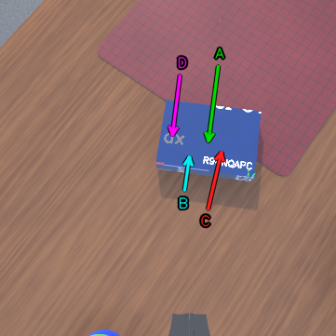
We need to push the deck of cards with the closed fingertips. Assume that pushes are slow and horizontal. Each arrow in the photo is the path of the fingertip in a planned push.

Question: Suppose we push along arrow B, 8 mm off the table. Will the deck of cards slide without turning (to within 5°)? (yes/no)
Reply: no
